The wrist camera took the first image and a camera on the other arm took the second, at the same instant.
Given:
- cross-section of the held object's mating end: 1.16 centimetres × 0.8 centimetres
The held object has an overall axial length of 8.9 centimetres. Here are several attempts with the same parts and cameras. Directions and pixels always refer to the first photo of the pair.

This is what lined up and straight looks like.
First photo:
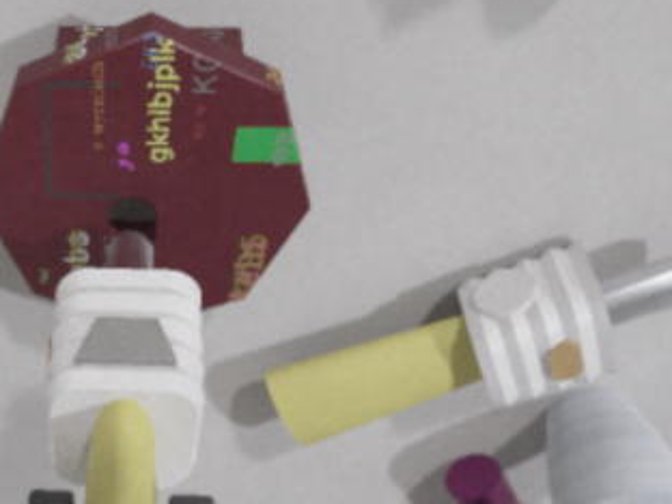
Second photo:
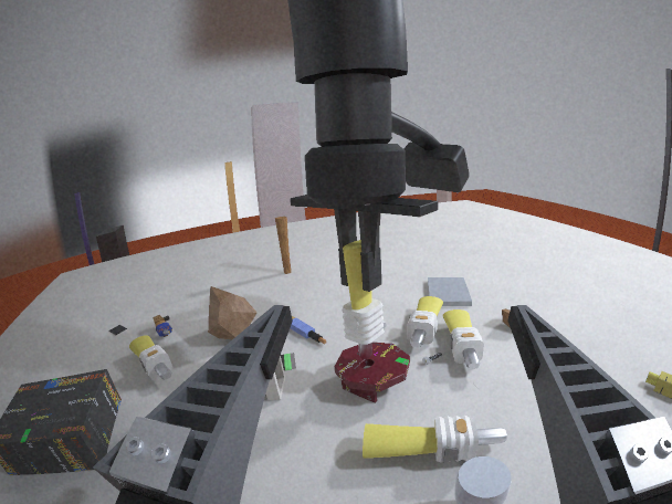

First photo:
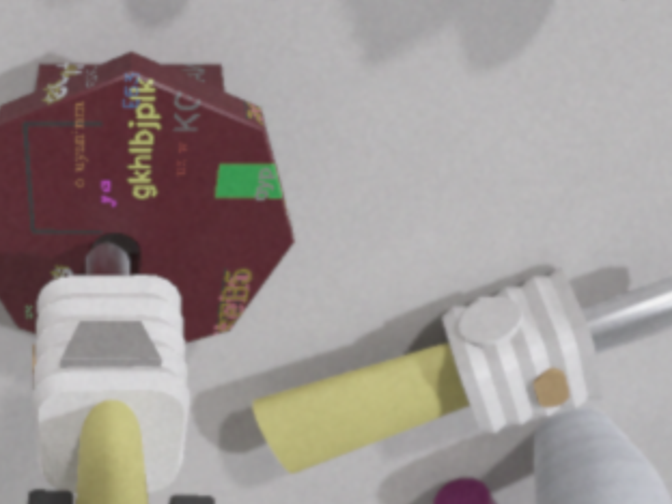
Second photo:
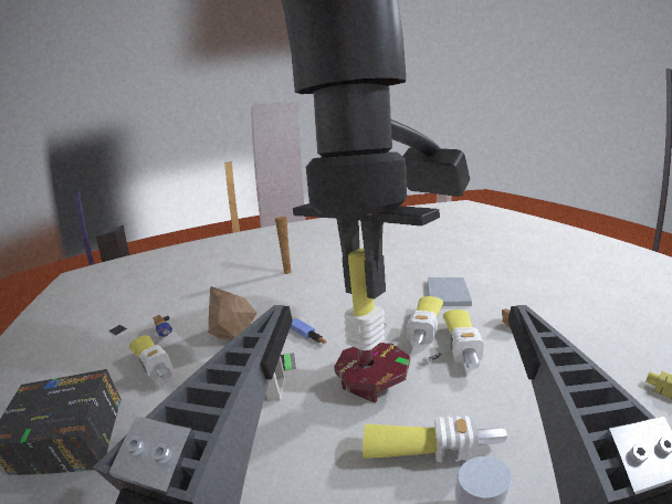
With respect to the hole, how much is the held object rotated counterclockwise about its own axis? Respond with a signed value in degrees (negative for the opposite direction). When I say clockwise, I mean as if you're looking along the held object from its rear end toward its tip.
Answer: 0
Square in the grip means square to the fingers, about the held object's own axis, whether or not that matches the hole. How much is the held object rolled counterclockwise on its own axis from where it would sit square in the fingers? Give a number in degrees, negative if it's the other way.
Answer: 0
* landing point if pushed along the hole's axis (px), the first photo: [106, 261]
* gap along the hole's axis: 0.3 mm

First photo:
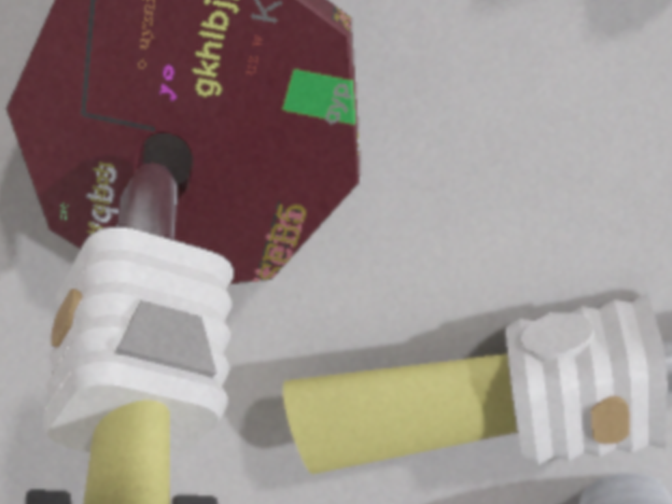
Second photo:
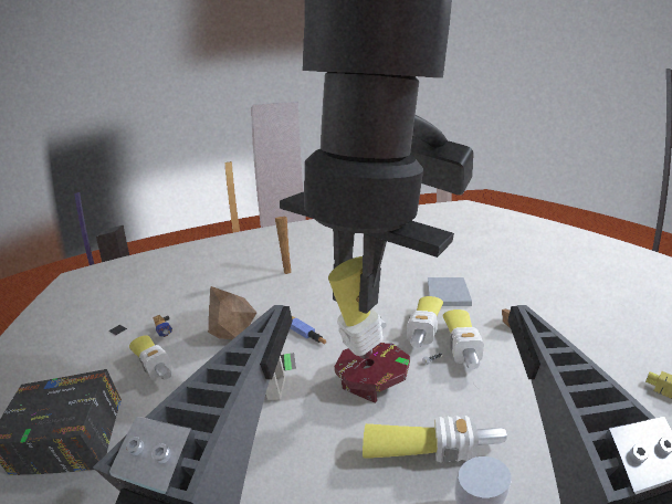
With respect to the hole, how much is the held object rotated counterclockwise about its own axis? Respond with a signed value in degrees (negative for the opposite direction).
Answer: -17
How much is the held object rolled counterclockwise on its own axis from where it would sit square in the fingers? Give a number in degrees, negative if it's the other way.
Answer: -20
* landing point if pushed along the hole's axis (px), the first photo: [157, 161]
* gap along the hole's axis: 6.9 mm
